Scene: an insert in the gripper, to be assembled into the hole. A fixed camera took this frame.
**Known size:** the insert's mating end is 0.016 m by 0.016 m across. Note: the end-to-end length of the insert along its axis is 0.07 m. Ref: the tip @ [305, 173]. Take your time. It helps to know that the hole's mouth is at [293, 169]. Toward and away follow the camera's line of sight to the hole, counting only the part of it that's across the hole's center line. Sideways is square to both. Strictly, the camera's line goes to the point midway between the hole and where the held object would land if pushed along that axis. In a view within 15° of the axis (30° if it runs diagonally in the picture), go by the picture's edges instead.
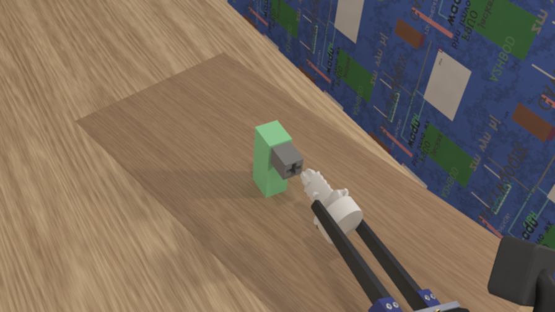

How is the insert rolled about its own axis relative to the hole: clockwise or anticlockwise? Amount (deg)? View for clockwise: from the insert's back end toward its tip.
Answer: Clockwise, 26°
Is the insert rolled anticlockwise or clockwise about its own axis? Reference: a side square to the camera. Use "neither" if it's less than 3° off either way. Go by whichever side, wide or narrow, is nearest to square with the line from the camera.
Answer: Anticlockwise
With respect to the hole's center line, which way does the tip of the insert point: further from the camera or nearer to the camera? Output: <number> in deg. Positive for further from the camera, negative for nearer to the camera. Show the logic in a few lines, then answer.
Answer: Tip at [305, 173]
50 mm back along its center line: [333, 210]
If it were straight, that would be at [334, 209]
The difference has a component of 0.7 px further from the camera
At about 0.55 px/mm, that's 0.7 / 0.55 = 1.3 mm
Its back end leans asin(1.3 / 50) = 1° that way, so its tip points nearer to the camera
Answer: -1
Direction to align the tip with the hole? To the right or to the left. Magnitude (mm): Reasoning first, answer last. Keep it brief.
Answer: Tip at [305, 173], hole at [293, 169]
Gap along the axis ≈ 5.2 mm
Pushed straight in, it lands at [302, 169]
Its miss has a component of 7.1 px to the right
Scale that way ≈ 1.05 px/mm
Offset = 7.1 / 1.05 = 6.8 mm
Answer: Left, 6.8 mm
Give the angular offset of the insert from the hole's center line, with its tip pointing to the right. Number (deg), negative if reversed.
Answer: +1
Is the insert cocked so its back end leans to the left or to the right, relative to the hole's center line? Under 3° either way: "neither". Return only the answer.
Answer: neither
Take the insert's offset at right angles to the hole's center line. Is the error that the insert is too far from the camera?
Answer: Yes
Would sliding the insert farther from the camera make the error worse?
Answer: Yes
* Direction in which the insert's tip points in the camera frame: [-0.47, -0.66, 0.58]
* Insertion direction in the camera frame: [-0.48, -0.64, 0.60]
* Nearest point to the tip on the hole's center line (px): [296, 173]
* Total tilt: 2°
